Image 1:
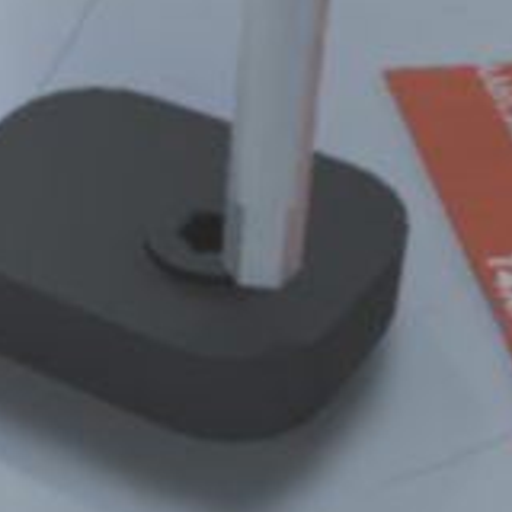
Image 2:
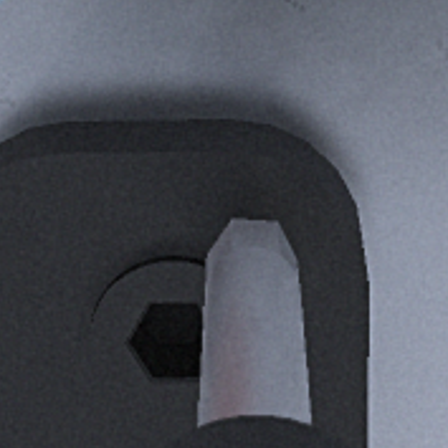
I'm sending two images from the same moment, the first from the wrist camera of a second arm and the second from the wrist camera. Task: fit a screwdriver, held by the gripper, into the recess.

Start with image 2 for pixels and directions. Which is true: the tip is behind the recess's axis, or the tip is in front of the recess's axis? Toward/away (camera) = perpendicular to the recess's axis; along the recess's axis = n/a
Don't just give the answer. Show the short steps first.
Image 2: tip at (252, 256), recess at (174, 342)
Image 1: tip at (260, 268), recess at (215, 231)
Let g be the gap along the axis, d the offset away from image 2's camera, and s the offset to the right in image 2
s ≈ 6.3 mm
In image 2 it looks -8.1 mm out along the axis: 0.35 g + 0.94 d - 0.05 s = -8.1
In image 1 it looks -3.5 mm out along the axis: 0.81 g + 0.32 d - 0.5 s = -3.5
Solving: g = 3.3 mm, d = -9.5 mm
Final answer: in front

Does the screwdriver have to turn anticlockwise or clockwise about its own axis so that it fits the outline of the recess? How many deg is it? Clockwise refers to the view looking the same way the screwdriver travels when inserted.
5° anticlockwise

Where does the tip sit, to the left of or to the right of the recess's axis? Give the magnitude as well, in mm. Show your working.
Tip at (252, 256), recess at (174, 342)
Gap along the axis ≈ 3.4 mm
Pushed straight in, it lands at (252, 244)
Its miss has a component of 71.3 px to the right
Scale that way ≈ 11.3 px/mm
Offset = 71.3 / 11.3 = 6.3 mm
Final answer: 6.3 mm right

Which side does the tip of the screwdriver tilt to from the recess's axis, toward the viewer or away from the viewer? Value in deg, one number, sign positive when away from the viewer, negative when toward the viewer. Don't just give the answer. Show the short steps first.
If it were straight, the screwdriver would be seen about 18° from end-on
It's seen about 17° from end-on
Its back end leans 18 - 17 = 1° toward the viewer, so its tip points away from the viewer
Final answer: 1
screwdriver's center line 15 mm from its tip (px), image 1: (272, 145)
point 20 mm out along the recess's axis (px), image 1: (226, 70)
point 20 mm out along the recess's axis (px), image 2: (164, 428)
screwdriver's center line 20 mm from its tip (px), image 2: (253, 333)
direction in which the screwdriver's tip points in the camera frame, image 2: [0.01, -0.35, 0.94]
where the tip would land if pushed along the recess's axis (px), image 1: (258, 294)

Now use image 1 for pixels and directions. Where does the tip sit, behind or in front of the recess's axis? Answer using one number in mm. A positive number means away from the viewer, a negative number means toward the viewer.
-10.4

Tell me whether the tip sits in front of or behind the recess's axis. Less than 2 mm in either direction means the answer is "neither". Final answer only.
in front

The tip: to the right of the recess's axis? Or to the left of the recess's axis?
right

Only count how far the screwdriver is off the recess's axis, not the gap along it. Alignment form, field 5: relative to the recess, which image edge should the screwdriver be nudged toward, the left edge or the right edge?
Left edge
